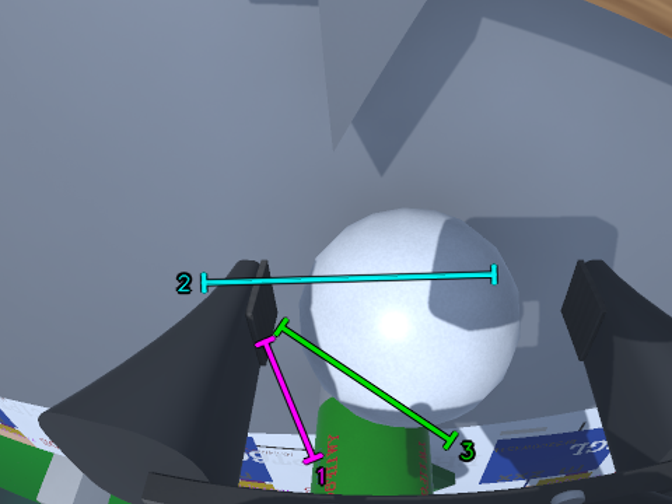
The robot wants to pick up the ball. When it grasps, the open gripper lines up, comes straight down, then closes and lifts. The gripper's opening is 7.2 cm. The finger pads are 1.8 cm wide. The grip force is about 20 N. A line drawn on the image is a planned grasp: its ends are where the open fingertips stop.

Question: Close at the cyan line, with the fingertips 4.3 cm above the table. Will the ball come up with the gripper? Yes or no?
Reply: No
